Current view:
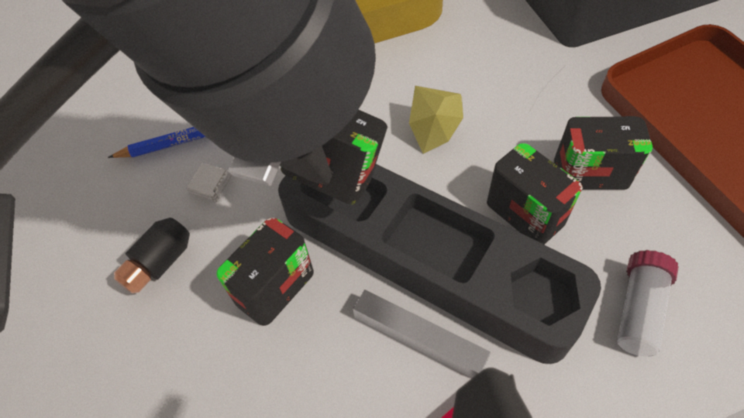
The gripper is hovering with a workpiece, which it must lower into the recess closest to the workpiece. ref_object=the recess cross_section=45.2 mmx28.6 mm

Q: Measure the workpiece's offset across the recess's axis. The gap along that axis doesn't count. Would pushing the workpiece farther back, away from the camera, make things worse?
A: No
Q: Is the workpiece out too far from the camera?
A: No
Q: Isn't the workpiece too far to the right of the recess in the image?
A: No
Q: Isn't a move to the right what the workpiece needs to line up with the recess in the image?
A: Yes
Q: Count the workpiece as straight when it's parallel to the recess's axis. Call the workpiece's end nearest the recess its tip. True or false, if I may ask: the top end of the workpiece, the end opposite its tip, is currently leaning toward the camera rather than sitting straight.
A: False
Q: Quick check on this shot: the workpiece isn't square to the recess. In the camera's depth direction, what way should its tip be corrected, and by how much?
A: Away from the camera, 8°
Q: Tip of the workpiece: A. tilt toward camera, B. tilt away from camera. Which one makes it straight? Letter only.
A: B
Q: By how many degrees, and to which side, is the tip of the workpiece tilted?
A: 18° to the left
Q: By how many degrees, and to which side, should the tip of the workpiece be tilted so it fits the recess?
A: 18° to the right
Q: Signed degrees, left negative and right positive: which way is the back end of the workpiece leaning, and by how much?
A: +18°
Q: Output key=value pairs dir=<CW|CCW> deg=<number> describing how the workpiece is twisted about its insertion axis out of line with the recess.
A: dir=CCW deg=10
